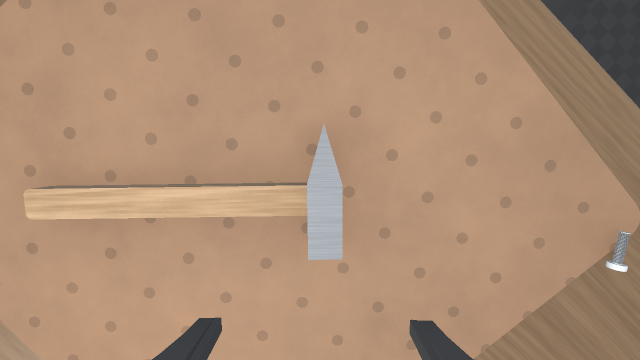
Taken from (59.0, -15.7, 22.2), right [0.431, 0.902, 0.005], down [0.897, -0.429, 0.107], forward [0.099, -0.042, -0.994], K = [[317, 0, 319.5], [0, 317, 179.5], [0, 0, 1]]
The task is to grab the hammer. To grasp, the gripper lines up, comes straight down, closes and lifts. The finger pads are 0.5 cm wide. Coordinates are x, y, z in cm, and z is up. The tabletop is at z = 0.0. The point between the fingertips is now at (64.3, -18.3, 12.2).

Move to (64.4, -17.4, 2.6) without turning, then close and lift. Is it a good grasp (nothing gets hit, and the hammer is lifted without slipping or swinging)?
No.

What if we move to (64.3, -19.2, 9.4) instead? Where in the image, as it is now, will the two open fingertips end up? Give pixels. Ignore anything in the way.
(223, 295) and (371, 297)

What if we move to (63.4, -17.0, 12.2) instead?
(246, 283) and (436, 285)

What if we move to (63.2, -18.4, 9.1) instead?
(232, 262) and (377, 264)

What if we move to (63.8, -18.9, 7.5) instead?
(237, 264) and (366, 265)

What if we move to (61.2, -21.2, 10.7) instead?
(128, 263) and (295, 265)

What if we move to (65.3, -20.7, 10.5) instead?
(193, 348) and (352, 349)
